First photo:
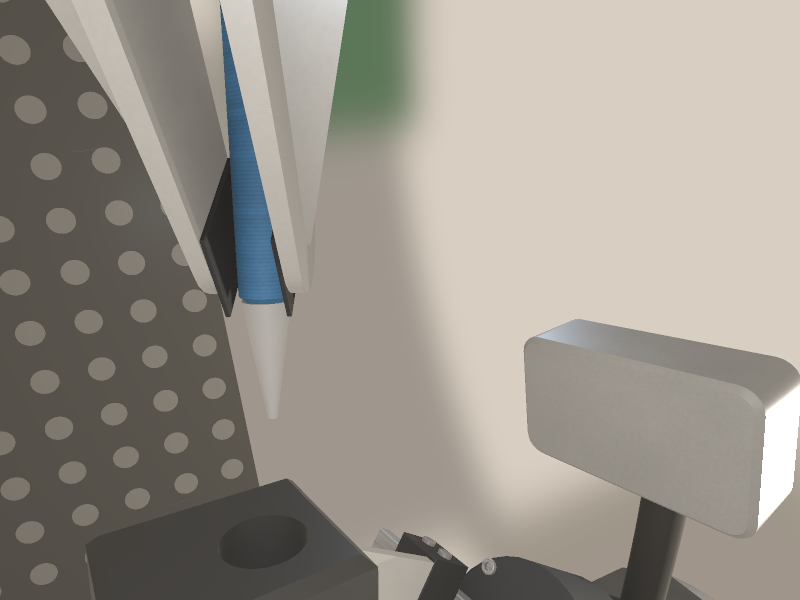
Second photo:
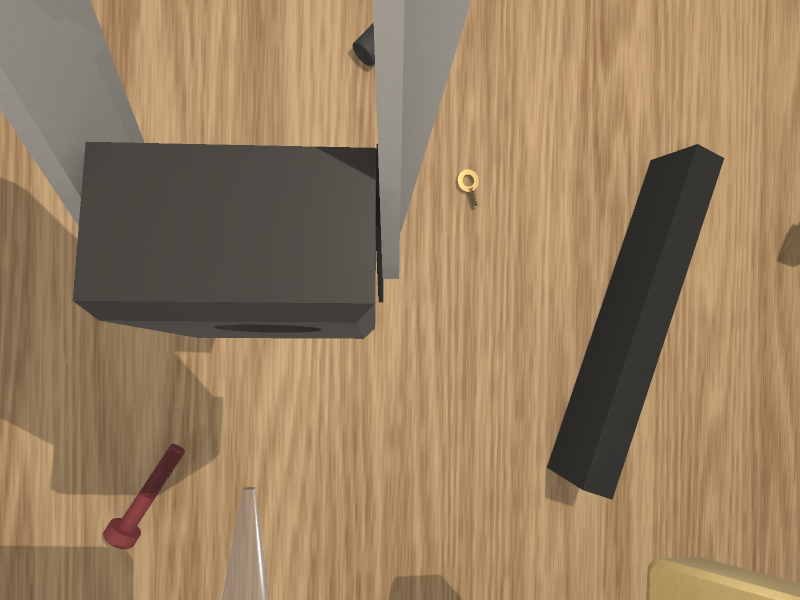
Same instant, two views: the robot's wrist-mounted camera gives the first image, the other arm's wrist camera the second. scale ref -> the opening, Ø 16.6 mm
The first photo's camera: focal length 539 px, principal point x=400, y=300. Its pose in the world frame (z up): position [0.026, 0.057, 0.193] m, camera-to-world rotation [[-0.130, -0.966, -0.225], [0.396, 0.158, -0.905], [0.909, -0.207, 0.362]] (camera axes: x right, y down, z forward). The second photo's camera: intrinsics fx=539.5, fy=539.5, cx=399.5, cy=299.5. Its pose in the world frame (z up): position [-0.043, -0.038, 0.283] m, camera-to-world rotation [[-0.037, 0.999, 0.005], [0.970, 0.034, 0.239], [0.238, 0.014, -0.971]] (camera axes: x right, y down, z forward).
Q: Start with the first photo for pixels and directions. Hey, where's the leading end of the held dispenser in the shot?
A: x=272, y=417
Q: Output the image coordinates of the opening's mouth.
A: x=264, y=539
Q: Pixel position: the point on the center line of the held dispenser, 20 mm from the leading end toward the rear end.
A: x=267, y=312
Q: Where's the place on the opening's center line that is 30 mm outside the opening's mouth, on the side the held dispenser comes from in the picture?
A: x=256, y=387
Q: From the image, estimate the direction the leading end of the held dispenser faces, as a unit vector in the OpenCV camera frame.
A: [0.01, 0.98, 0.18]
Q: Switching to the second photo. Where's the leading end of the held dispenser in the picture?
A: x=249, y=488
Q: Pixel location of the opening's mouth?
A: x=269, y=328
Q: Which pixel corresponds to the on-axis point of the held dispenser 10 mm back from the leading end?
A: x=246, y=561
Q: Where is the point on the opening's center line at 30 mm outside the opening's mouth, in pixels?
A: x=262, y=531
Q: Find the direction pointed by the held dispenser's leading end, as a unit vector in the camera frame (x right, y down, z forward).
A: [0.00, -0.99, 0.12]
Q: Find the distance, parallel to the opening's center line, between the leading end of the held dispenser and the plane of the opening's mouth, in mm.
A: 23.1 mm
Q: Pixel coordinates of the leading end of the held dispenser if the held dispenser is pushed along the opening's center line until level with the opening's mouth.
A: x=255, y=327
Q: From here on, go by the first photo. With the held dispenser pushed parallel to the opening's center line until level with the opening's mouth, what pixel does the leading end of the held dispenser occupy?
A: x=278, y=530
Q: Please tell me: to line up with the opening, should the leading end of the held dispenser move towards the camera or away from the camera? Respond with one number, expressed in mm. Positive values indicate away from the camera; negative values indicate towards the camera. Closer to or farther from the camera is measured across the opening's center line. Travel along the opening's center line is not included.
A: -2.4
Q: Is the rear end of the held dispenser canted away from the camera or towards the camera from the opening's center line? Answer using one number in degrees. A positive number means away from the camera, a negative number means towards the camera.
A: 0
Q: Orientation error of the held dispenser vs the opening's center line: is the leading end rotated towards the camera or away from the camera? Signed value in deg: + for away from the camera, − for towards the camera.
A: 0
